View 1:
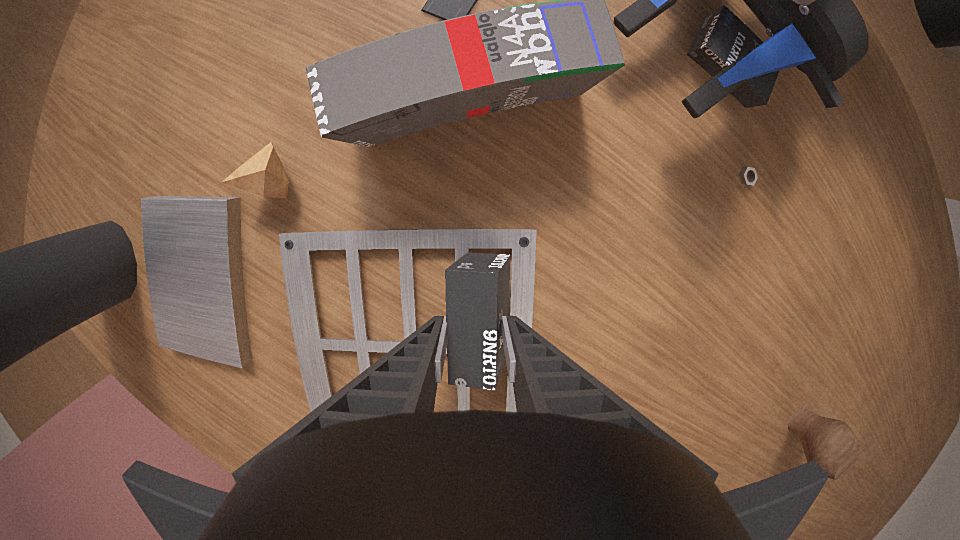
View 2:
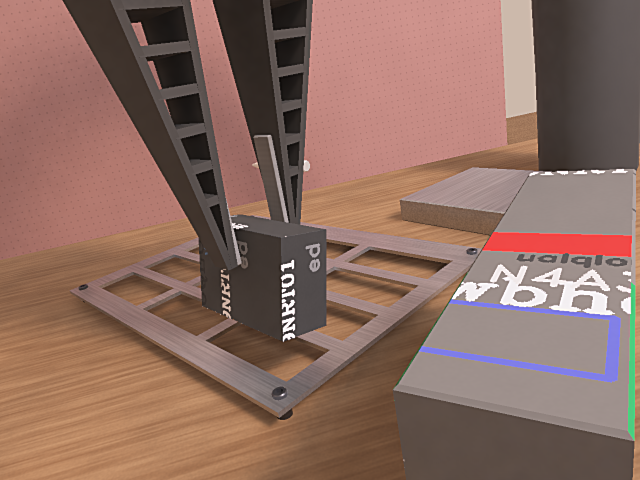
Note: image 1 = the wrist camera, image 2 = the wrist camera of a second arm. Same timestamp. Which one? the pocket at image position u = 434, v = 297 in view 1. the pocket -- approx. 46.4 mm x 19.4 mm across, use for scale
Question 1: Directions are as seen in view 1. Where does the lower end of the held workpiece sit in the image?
[488, 304]
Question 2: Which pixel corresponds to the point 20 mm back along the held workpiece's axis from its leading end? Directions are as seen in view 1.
[478, 321]
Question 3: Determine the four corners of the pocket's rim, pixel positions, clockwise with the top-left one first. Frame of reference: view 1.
[411, 248], [454, 248], [456, 342], [416, 342]
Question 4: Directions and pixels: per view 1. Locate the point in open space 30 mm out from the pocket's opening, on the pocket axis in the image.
[426, 322]
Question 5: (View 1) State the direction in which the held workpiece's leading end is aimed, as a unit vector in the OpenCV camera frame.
[0.22, -0.25, 0.94]
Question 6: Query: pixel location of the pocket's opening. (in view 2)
[315, 312]
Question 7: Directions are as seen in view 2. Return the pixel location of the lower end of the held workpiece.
[260, 315]
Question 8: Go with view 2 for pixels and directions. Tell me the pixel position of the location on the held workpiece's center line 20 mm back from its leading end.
[259, 258]
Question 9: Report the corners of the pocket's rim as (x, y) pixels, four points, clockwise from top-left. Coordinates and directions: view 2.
[258, 309], [293, 289], [378, 314], [342, 340]
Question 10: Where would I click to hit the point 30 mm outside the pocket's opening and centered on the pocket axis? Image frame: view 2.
[300, 239]
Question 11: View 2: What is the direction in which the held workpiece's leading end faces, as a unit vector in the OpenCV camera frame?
[0.00, 0.98, 0.20]
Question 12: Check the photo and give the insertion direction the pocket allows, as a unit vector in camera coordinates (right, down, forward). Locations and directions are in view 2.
[0.17, 0.93, 0.33]
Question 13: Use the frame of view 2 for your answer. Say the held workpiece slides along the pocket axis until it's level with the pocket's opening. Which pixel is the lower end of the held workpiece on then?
[267, 343]
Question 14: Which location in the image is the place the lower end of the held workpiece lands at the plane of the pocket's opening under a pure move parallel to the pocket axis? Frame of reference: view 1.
[487, 296]
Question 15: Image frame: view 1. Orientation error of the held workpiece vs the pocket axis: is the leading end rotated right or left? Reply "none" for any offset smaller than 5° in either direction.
right
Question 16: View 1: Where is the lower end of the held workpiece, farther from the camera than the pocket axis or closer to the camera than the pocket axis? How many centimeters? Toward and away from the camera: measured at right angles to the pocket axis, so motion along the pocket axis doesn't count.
0.35 cm closer
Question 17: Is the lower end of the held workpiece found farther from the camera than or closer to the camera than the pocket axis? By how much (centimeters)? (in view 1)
0.35 cm closer
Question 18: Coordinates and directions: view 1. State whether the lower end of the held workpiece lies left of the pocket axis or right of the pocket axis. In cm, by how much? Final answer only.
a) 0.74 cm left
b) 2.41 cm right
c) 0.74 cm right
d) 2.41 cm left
b
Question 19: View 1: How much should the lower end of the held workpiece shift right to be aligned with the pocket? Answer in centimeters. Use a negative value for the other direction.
-2.41
